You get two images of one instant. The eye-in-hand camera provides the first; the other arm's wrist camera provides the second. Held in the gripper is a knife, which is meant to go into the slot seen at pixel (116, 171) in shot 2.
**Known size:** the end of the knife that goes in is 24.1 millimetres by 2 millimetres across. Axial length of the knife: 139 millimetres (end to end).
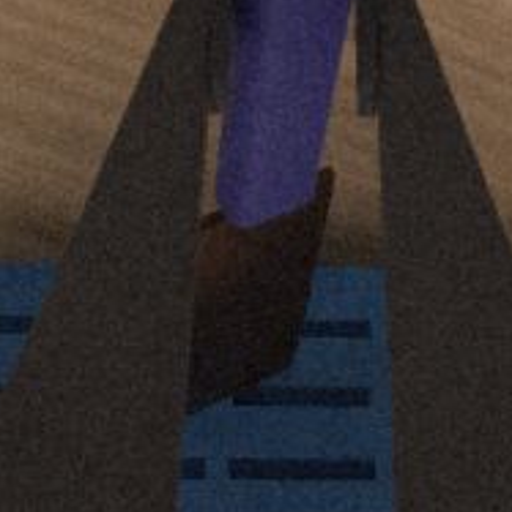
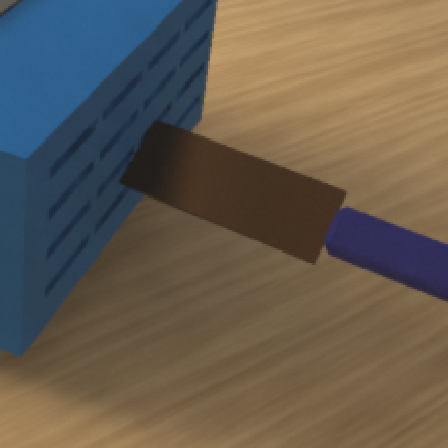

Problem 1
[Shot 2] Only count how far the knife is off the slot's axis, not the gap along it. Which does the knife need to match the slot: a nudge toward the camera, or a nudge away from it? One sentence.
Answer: It needs a nudge toward the camera.

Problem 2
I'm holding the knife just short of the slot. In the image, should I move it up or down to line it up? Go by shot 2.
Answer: down

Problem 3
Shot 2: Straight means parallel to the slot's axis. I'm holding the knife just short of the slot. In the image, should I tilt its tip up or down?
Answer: Down

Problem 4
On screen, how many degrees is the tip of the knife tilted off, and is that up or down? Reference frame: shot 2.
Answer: 3°, up

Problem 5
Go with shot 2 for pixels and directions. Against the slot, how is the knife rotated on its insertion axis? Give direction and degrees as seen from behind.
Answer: Anticlockwise 29°

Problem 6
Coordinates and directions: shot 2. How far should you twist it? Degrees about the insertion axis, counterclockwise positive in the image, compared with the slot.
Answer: -29

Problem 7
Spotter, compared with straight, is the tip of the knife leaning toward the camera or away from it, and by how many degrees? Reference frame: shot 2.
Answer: Away from the camera, 4°

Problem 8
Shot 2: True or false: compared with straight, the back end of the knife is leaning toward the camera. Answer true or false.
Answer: true

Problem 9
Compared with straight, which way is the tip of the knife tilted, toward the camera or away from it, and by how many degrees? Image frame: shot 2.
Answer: Away from the camera, 4°
